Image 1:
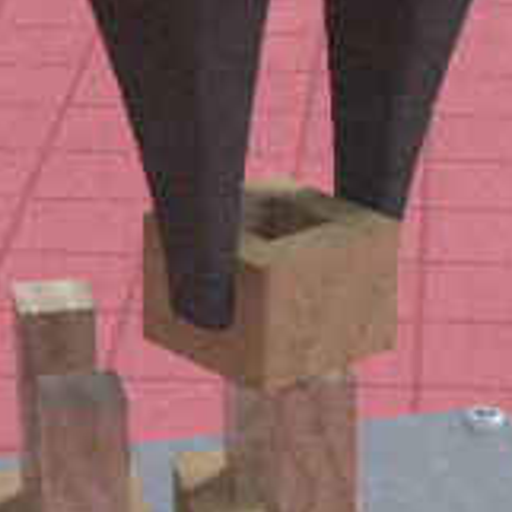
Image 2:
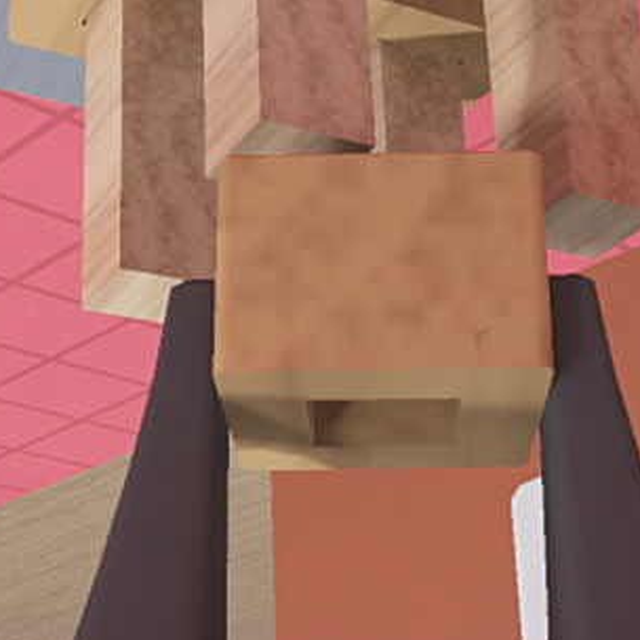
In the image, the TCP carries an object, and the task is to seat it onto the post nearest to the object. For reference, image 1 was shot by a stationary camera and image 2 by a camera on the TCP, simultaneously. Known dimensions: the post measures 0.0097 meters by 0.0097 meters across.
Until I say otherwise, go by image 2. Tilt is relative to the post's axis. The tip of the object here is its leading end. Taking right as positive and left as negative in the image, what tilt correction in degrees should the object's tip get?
-2°

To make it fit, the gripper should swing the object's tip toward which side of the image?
Left

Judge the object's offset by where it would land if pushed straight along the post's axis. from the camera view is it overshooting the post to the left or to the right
to the right

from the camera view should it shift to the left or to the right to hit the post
to the left

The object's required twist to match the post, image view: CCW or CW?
CW

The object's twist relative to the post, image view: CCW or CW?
CCW

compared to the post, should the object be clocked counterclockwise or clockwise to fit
clockwise
